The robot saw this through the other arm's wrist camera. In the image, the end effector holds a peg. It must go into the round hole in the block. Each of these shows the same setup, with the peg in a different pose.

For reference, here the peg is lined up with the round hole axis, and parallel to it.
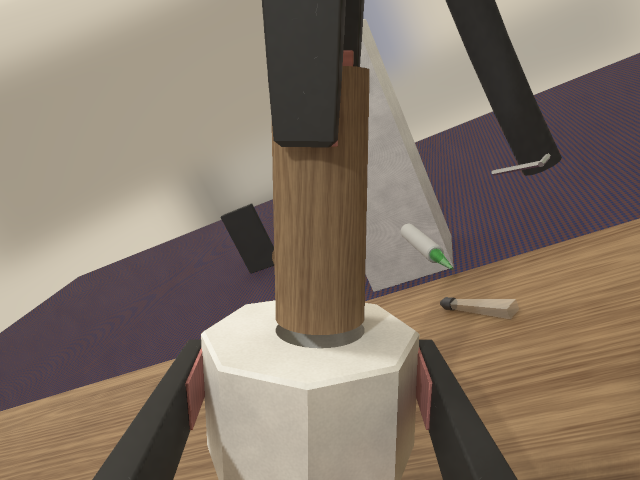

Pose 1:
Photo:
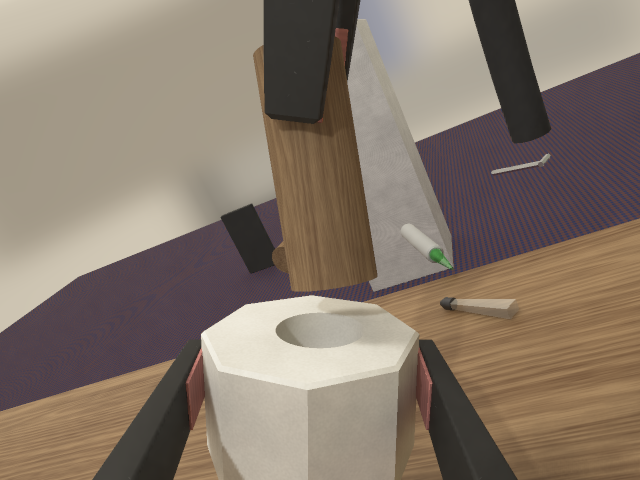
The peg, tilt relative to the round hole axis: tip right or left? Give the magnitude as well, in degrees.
right, 9°

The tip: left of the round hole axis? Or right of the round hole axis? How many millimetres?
right, 4.4 mm

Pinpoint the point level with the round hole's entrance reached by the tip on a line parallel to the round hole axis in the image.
[334, 322]

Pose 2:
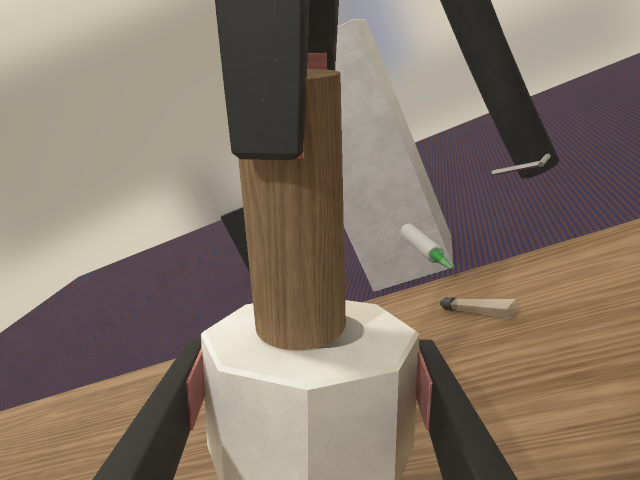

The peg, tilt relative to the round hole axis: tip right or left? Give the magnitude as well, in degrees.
right, 2°

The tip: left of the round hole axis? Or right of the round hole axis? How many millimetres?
left, 5.9 mm

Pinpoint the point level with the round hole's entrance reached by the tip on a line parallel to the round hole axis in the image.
[300, 332]

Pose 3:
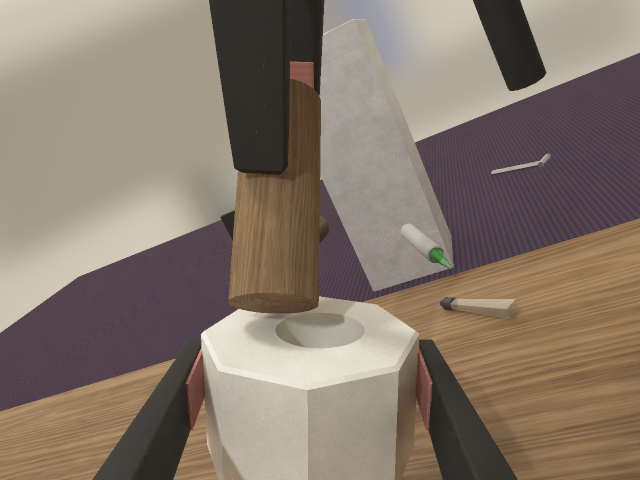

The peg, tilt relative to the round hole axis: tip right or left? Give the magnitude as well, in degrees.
left, 2°

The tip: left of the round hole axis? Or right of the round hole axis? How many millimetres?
left, 14.0 mm

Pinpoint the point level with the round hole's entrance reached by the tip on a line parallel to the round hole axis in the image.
[274, 330]

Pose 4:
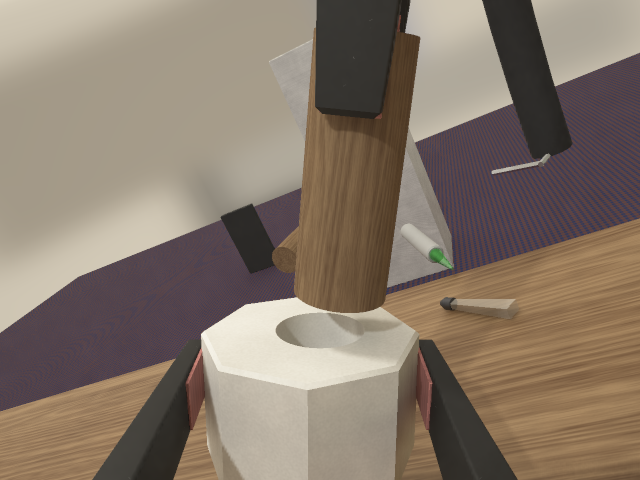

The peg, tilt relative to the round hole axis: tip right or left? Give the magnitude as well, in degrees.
left, 5°

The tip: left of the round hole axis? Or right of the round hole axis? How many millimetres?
right, 5.9 mm

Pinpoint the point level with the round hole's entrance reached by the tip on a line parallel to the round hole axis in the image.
[339, 332]

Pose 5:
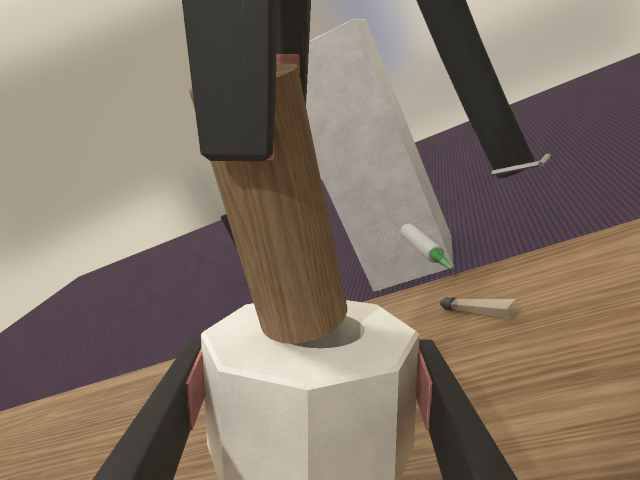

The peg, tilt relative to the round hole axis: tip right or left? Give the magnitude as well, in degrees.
right, 11°

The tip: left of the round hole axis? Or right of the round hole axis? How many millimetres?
left, 5.0 mm

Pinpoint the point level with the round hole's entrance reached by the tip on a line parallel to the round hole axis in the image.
[304, 327]

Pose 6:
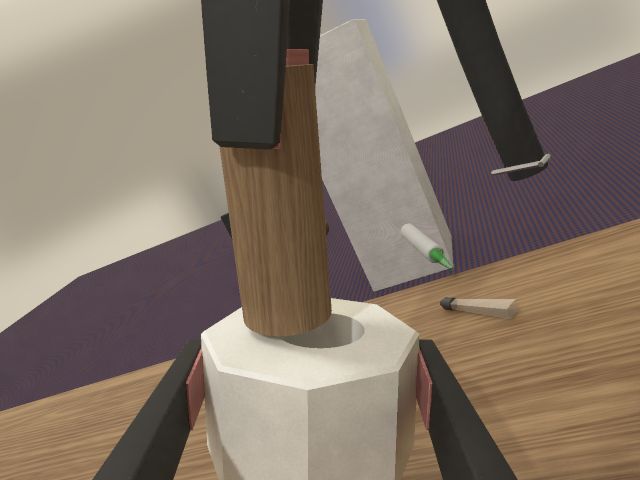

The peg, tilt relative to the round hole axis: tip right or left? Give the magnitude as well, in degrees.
right, 4°

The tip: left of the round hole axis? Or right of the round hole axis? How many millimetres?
left, 9.9 mm

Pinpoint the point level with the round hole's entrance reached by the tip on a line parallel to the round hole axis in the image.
[287, 327]

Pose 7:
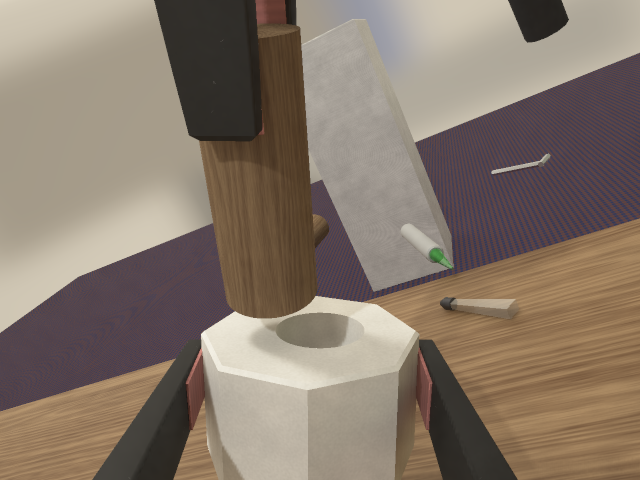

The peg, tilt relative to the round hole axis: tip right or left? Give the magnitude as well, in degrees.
right, 4°

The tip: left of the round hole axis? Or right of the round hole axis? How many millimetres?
left, 14.4 mm

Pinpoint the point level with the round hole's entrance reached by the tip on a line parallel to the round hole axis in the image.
[272, 332]
